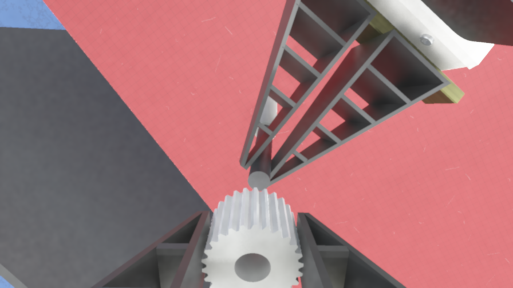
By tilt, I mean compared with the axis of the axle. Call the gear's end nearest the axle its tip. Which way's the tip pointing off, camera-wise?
Away from the camera.
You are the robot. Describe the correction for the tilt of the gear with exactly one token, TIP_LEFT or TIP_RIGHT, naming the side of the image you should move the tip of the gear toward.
TIP_RIGHT
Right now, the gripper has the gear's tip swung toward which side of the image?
Left
